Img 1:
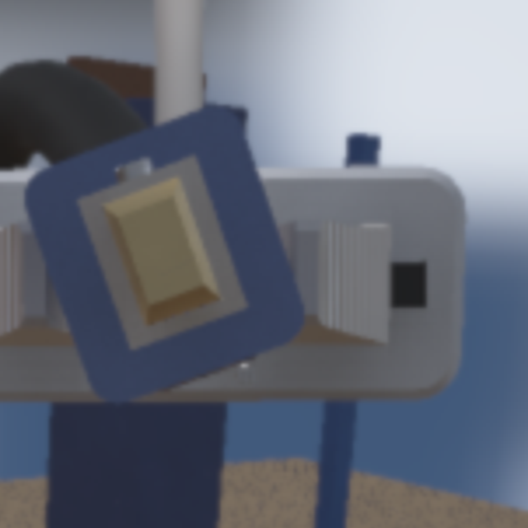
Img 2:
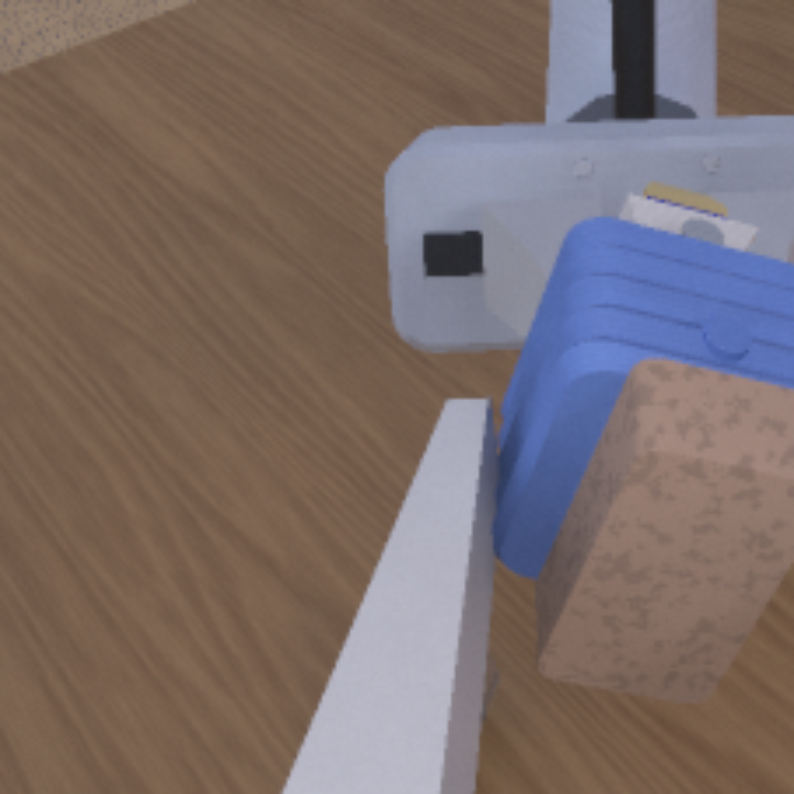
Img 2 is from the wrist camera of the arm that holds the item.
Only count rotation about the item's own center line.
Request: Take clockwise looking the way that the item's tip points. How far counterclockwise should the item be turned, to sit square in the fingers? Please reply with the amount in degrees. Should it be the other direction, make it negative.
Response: +19.7
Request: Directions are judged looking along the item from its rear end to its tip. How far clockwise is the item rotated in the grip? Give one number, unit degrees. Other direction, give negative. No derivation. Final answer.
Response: +19.7
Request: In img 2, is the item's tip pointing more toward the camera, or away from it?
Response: Away
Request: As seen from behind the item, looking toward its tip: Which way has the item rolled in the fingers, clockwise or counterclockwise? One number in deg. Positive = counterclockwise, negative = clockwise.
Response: -19.7
